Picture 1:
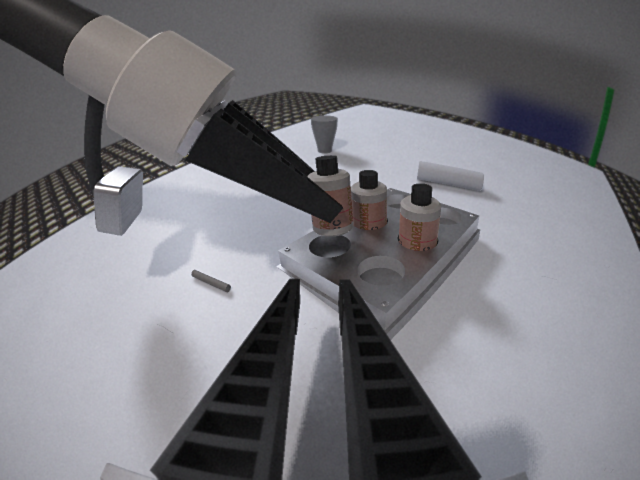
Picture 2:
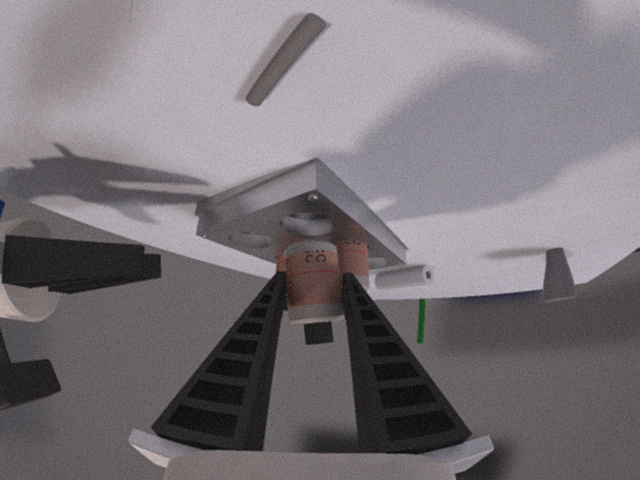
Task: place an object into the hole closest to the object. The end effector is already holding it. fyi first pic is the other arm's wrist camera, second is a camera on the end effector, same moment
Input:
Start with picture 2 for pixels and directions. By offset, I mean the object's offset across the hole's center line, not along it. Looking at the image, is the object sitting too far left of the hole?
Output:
No
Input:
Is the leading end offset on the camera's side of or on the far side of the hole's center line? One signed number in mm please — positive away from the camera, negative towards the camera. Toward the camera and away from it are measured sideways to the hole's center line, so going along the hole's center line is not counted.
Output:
4
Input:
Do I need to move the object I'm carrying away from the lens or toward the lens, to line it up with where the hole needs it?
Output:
I need to move it toward the lens.
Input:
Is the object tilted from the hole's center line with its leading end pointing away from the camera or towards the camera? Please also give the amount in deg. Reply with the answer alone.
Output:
0°
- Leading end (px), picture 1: (333, 228)
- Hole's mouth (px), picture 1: (329, 245)
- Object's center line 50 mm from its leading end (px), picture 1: (327, 166)
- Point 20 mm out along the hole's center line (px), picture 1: (327, 223)
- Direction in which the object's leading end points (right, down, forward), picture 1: [0.11, 0.90, 0.43]
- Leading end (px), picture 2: (309, 248)
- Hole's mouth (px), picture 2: (307, 225)
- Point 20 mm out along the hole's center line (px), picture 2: (306, 256)
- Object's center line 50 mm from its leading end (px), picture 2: (318, 331)
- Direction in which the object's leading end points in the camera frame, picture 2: [-0.10, -0.93, 0.36]
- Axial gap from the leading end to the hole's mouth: 13 mm
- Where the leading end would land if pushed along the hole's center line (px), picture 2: (310, 228)
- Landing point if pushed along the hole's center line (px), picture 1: (334, 243)
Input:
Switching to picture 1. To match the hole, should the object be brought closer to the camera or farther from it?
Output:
Closer
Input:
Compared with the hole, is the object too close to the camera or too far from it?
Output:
Too far
